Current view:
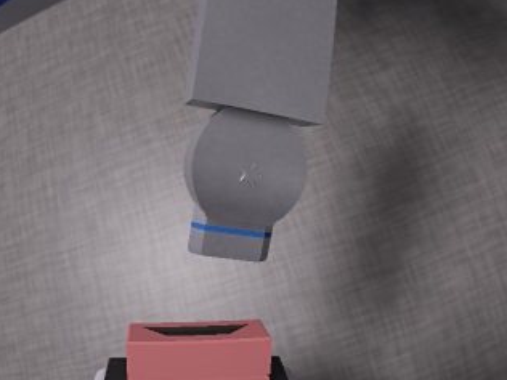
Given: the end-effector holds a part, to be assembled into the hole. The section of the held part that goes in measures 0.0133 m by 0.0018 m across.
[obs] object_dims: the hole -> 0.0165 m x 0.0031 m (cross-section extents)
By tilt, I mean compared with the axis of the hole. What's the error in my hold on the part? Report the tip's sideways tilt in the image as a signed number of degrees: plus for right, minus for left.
-9°
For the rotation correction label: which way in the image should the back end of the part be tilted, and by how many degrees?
Left, 9°
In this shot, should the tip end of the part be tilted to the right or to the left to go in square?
It should be tilted to the right.
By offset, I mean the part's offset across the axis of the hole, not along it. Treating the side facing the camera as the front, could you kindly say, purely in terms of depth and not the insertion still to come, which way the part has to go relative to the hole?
Toward the back
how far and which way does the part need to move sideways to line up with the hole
5.0 mm left
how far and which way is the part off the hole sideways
5.0 mm right
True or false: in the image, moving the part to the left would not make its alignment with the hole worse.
True
